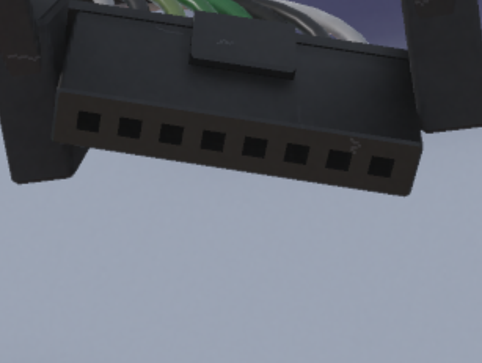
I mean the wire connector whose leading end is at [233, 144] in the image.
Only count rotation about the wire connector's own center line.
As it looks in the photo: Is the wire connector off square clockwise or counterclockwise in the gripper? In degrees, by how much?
19.2 degrees clockwise
